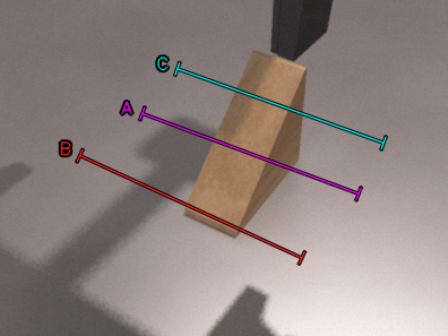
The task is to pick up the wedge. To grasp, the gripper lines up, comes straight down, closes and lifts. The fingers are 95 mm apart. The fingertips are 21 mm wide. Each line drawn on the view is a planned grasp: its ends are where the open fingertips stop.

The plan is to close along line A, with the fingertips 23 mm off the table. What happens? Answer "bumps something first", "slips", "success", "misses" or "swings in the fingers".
success
